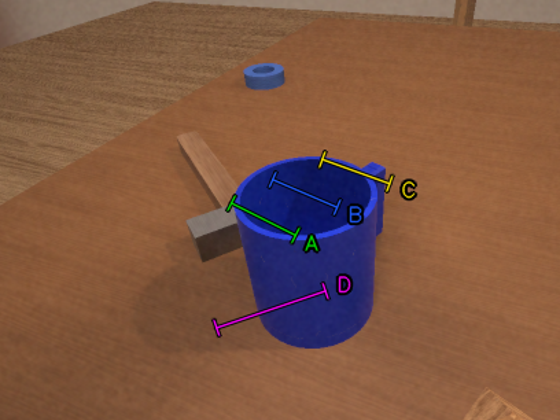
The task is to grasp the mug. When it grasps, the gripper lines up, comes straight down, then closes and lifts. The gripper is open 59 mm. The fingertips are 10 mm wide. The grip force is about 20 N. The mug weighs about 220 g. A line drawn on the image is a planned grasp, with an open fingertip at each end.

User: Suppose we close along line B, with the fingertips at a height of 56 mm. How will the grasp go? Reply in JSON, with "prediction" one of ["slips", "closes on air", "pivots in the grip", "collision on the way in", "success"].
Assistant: {"prediction": "collision on the way in"}
